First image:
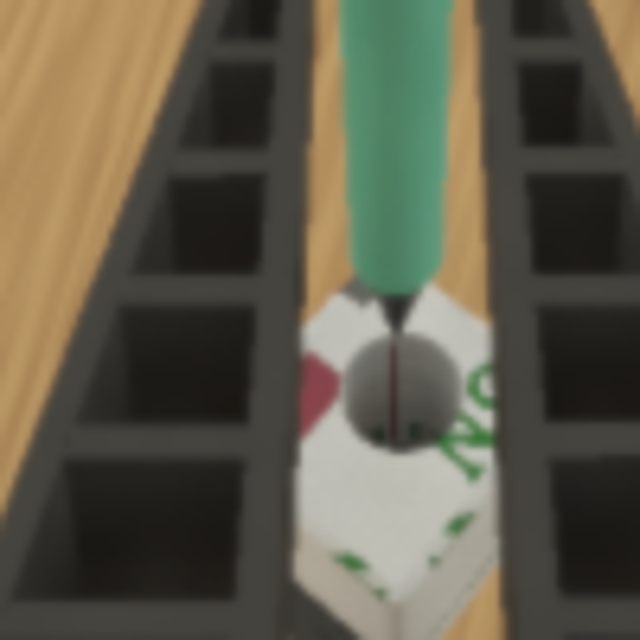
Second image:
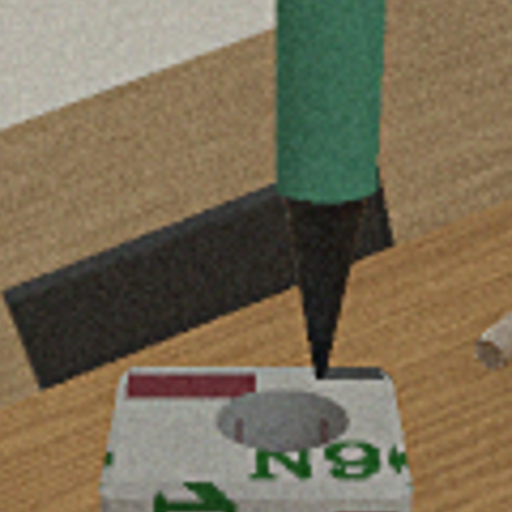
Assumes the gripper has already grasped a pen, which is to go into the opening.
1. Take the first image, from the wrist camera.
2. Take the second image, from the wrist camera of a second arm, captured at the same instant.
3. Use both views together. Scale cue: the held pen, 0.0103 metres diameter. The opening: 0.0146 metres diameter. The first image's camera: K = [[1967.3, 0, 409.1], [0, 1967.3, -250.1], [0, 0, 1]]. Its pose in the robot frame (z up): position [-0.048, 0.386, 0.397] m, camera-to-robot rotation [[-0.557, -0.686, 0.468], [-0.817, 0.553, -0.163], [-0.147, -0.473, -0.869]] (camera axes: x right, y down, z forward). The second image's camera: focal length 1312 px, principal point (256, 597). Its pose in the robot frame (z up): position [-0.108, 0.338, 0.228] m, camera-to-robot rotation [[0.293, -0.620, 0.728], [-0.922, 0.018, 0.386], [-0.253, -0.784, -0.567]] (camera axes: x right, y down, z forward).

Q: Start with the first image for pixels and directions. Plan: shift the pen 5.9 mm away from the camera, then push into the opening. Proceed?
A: No. That move goes the wrong way. Shift the pen 5.9 mm towards the camera. Then push it straight in.
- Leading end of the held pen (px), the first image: (396, 333)
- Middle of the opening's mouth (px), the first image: (402, 391)
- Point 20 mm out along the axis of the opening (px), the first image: (402, 318)
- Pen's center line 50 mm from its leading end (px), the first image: (396, 118)
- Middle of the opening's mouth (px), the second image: (282, 419)
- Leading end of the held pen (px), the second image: (319, 378)
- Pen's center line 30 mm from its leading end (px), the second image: (328, 95)
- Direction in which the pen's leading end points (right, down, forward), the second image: [0.00, 0.82, 0.58]
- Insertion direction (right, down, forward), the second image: [0.00, 0.82, 0.58]
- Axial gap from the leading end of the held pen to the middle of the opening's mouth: 2.9 mm
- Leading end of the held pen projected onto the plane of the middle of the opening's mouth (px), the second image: (318, 401)
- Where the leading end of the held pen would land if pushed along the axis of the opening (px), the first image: (396, 343)
